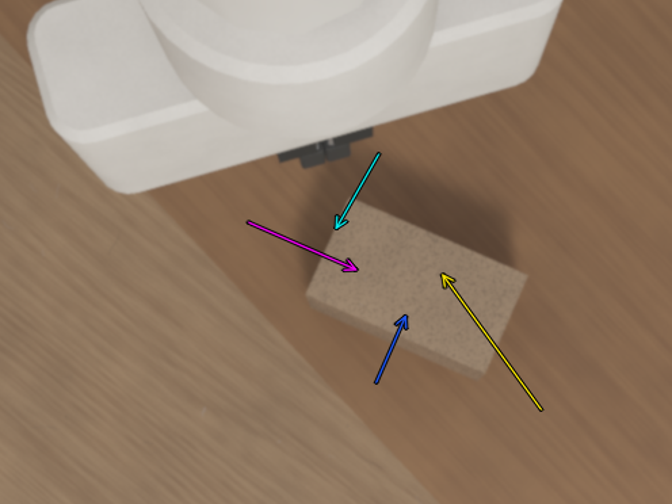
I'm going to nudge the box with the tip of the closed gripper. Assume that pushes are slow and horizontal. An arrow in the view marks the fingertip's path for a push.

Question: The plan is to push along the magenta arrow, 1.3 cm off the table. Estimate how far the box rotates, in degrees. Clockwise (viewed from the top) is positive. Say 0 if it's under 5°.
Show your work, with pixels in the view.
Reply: The push goes from [248, 222] to [355, 269].
In the view, it goes mostly right.
The center of mass is at [415, 292].
The push's line passes through the center of mass.
Pushing right, through the center of mass, slides it with almost no turn.
Answer: 0
